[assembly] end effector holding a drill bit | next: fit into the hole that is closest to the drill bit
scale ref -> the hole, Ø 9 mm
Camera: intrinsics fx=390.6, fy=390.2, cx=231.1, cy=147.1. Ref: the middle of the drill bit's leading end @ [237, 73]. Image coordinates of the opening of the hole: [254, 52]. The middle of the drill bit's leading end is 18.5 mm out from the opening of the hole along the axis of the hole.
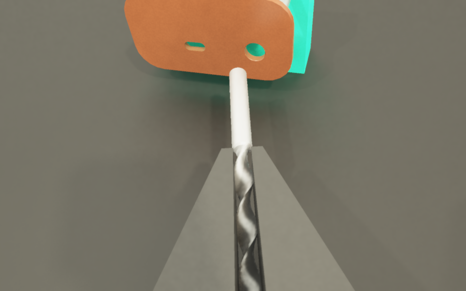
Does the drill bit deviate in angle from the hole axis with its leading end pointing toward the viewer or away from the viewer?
away
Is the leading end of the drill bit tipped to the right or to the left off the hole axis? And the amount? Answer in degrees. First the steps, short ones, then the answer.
Leading end at [237, 73]
50 mm back along its center line: [243, 177]
If it were straight, that would be at [197, 174]
The difference has a component of 44.2 px to the right
At about 3.17 px/mm, that's 44.2 / 3.17 = 13.9 mm
Its rear end leans asin(13.9 / 50) = 16° that way, so its leading end points to the left
=> left, 16 deg
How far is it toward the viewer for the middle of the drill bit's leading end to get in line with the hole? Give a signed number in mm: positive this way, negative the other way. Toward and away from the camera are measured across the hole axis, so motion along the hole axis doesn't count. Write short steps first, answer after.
Leading end at [237, 73], hole at [254, 52]
Gap along the axis ≈ 18.5 mm
Pushed straight in, it lands at [249, 45]
Its miss has a component of 4.4 px toward the viewer
Scale that way ≈ 1.88 px/mm
Offset = 4.4 / 1.88 = 2.3 mm
=> -2.3
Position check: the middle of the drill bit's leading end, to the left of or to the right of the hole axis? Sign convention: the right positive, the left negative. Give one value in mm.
-3.3
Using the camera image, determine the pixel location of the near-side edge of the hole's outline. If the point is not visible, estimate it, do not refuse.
[257, 44]
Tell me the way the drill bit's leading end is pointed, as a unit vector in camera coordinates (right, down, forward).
[-0.03, -0.77, 0.64]
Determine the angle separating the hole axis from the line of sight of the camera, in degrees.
39 deg
